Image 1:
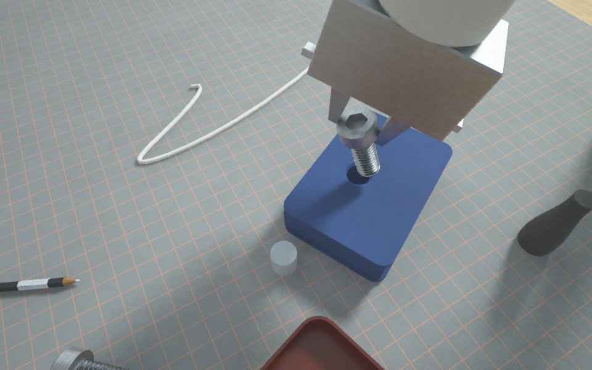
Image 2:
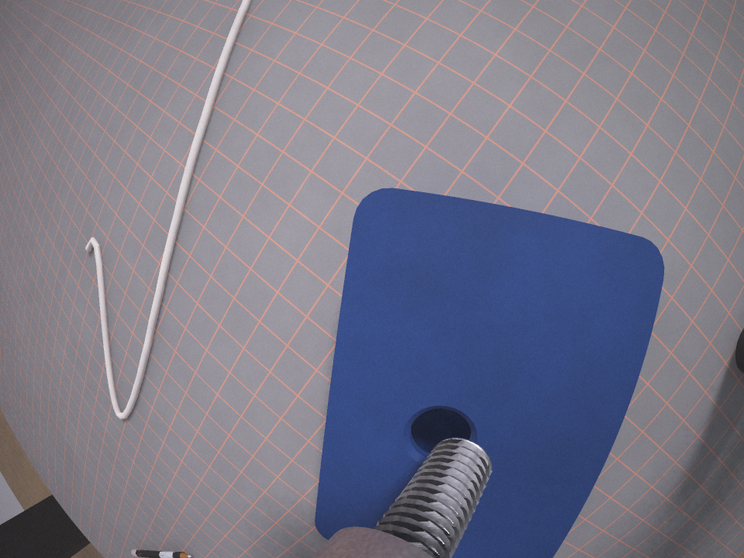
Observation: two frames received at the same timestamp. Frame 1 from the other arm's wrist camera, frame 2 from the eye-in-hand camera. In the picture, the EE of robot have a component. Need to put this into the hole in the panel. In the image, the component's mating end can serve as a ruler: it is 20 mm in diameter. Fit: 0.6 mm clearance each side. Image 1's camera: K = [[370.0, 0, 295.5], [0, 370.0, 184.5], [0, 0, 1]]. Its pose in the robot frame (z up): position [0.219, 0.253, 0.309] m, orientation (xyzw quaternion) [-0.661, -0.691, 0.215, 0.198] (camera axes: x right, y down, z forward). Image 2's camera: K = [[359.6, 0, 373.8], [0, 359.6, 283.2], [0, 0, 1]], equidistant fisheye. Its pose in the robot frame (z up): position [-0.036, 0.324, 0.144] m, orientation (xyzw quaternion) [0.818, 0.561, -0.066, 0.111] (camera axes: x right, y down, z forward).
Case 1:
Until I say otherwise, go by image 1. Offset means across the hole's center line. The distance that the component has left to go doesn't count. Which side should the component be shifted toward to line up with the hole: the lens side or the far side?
the far side

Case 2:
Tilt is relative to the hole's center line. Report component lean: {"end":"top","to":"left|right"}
{"end":"top","to":"left"}

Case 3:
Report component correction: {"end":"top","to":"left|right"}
{"end":"top","to":"right"}
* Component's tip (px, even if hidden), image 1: (368,168)
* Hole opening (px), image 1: (358,173)
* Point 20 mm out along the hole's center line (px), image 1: (361,160)
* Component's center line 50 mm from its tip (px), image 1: (358,129)
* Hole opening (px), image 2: (439,438)
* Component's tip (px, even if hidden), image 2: (461,462)
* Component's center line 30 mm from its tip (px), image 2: (420,530)
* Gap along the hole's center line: 13.0 mm
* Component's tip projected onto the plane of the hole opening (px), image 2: (462,440)
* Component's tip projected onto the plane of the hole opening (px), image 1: (366,176)
